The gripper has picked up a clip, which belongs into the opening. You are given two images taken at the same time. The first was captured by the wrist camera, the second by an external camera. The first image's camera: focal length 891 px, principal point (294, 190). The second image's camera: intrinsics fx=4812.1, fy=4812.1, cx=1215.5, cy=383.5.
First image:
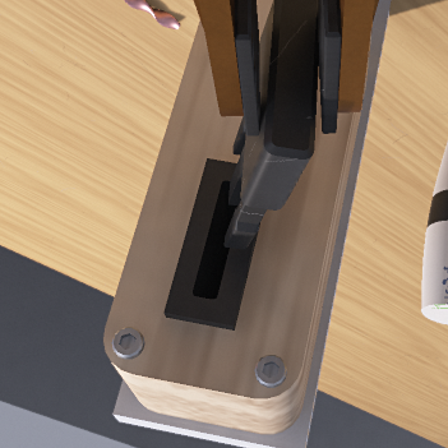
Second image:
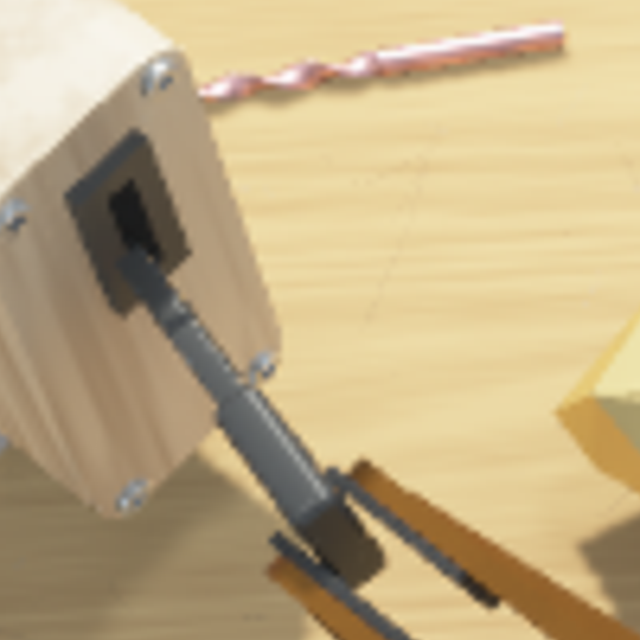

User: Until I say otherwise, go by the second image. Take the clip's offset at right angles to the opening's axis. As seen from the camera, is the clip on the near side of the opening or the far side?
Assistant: far
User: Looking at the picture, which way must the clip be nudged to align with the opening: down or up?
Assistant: Up
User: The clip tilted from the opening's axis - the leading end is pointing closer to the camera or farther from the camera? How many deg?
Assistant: 4° farther
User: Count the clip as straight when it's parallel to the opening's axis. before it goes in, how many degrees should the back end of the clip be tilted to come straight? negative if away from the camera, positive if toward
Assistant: -4°
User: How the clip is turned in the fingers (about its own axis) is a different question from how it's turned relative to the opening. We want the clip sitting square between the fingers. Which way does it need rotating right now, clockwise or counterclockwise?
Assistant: It needs rotating counterclockwise, by 5°.
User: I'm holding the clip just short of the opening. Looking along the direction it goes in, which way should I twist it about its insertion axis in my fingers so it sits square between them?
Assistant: Counterclockwise
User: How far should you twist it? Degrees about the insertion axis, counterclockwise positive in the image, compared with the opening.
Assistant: -9
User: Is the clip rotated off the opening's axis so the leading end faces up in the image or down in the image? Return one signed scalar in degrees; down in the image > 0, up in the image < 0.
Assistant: -13
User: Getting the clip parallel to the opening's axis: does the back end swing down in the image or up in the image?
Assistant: Up
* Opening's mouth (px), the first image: (219, 238)
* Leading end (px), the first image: (239, 195)
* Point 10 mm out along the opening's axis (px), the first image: (214, 216)
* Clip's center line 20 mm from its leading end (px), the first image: (258, 152)
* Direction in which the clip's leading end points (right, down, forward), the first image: [-0.22, 0.39, 0.90]
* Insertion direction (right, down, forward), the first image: [0.01, 0.45, 0.89]
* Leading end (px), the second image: (151, 284)
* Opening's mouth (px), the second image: (136, 230)
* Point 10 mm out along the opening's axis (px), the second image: (188, 272)
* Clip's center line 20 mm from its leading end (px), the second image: (227, 388)
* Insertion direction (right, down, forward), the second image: [-0.77, -0.58, 0.25]
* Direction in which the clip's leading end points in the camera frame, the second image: [-0.60, -0.73, 0.34]
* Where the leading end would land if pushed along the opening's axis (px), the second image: (134, 270)
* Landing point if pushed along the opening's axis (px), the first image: (241, 202)
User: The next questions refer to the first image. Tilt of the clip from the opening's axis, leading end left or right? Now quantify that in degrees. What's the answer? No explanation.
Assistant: 13° left
